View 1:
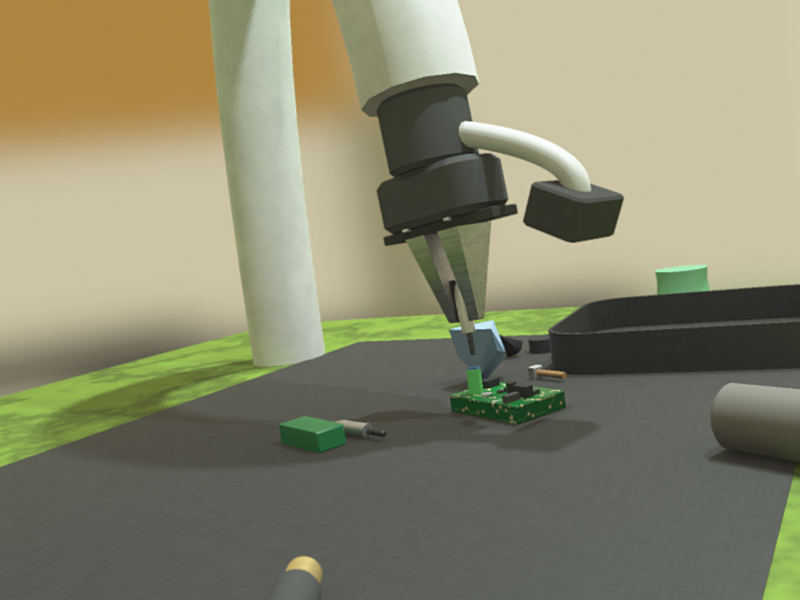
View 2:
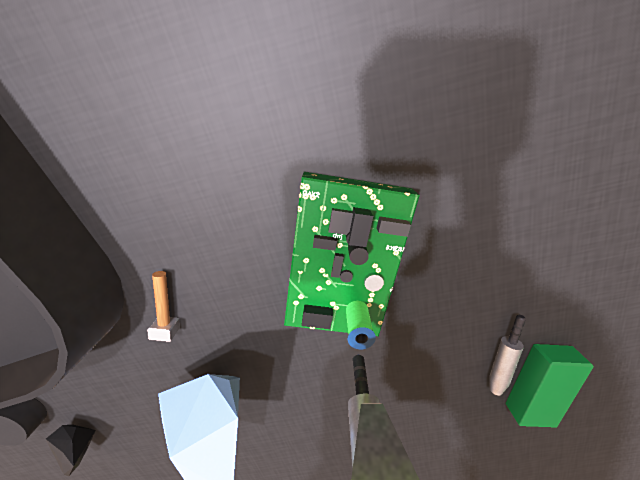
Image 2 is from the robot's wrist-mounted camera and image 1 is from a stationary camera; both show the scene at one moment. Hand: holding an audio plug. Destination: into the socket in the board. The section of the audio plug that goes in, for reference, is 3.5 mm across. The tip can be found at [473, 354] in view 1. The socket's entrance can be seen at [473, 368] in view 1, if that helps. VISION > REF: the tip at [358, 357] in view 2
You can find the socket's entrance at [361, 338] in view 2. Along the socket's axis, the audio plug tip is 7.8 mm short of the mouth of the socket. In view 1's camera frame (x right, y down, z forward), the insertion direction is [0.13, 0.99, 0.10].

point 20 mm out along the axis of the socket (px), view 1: [468, 335]
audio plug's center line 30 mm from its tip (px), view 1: [463, 305]
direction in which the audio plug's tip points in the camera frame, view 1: [0.20, 0.98, 0.02]
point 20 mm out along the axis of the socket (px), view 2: [370, 393]
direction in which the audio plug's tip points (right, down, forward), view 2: [-0.01, -0.49, 0.87]
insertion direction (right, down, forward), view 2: [-0.01, -0.40, 0.92]
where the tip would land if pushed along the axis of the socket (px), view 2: [355, 338]
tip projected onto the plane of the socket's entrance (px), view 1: [475, 367]

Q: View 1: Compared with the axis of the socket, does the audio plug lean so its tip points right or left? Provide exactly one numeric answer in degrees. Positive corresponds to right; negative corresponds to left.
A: 4

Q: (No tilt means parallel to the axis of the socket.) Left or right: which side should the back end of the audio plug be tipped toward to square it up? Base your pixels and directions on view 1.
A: Right

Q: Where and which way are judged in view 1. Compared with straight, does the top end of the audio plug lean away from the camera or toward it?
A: away

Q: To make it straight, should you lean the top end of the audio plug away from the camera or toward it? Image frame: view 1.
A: toward

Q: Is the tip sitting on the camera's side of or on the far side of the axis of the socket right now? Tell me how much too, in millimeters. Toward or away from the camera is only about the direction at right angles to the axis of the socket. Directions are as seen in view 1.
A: far side, 2 mm

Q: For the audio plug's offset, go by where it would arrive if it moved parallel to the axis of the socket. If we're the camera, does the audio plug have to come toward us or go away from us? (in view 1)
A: toward us

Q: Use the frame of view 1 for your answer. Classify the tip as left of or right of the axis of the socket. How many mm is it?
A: right, 1 mm
